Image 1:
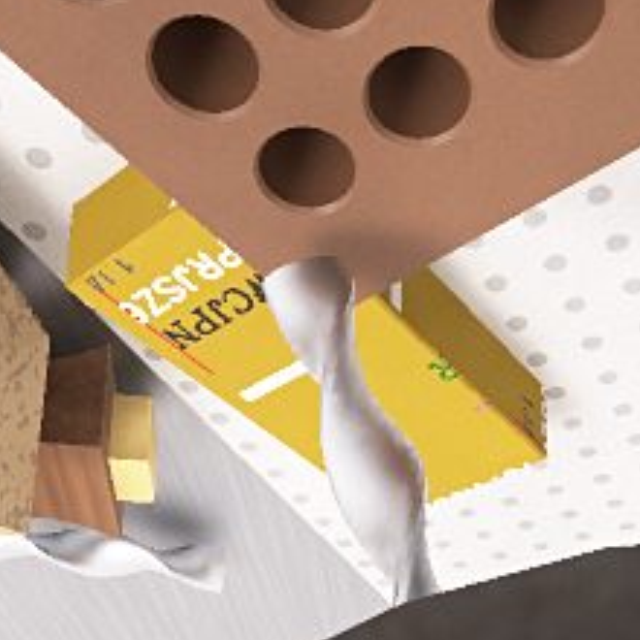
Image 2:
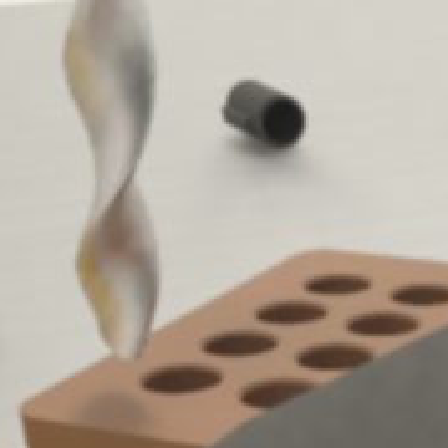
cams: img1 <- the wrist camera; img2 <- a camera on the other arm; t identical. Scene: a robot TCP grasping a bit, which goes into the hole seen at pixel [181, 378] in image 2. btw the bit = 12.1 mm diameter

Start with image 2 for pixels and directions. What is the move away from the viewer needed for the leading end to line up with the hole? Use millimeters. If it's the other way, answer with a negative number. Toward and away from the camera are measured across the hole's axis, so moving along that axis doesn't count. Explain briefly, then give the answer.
Image 2: leading end at [120, 337], hole at [181, 378]
Image 1: leading end at [305, 274], hole at [307, 172]
Let g be the gap along the axis, d the offset away from image 2's camera, and s the offset to the right in image 2
s ≈ -8.3 mm
In image 2 it looks 6.8 mm out along the axis: 0.94 g + 0.34 d + 0.01 s = 6.8
In image 1 it looks 0.2 mm across the axis (right is positive): -0.98 d + 0.19 s = 0.2
Solving: g = 8.0 mm, d = -1.8 mm
Answer: +1.8
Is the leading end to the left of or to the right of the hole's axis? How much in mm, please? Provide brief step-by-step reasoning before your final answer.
Leading end at [120, 337], hole at [181, 378]
Gap along the axis ≈ 7.9 mm
Pushed straight in, it lands at [127, 387]
Its miss has a component of 54.8 px to the left
Scale that way ≈ 6.57 px/mm
Offset = 54.8 / 6.57 = 8.3 mm
Answer: left, 8.3 mm
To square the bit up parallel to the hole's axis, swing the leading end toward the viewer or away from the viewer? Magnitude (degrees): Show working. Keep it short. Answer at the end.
If it were straight, the bit would be seen about 72° from end-on
It's seen about 55° from end-on
Its rear end leans 72 - 55 = 17° toward the viewer, so its leading end points away from the viewer
Answer: toward, 17 deg
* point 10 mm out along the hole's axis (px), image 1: [305, 237]
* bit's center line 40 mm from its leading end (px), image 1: [396, 531]
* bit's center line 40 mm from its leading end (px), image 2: [111, 82]
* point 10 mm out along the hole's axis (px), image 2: [174, 315]
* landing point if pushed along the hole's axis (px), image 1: [307, 225]
